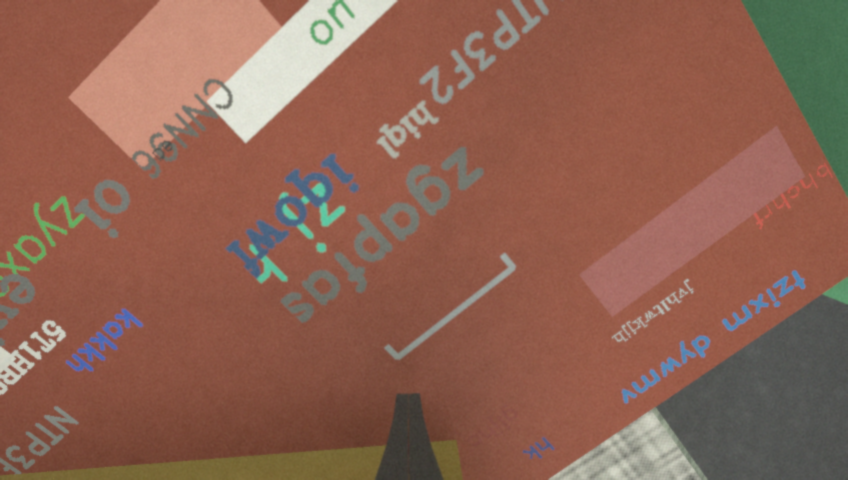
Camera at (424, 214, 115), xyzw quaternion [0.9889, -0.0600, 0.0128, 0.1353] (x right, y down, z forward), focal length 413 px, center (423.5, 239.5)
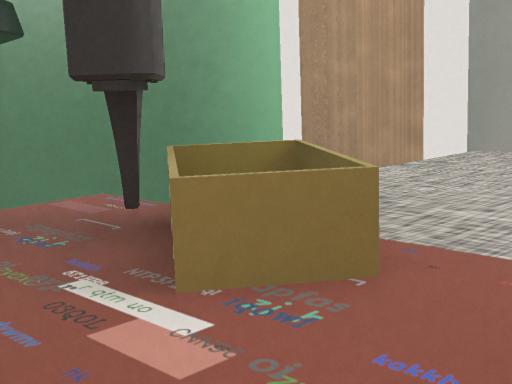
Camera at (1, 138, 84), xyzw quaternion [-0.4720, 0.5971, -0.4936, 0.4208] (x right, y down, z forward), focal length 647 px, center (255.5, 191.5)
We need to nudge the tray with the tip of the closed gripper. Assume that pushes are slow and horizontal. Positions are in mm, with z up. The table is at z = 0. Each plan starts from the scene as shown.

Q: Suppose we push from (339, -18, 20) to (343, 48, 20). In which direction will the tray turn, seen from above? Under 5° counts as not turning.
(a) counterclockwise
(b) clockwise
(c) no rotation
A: c

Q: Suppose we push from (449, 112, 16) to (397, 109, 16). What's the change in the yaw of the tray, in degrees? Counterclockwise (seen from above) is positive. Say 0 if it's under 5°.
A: 8

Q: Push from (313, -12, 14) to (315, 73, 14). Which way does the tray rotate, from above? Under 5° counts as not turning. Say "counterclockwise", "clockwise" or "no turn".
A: clockwise
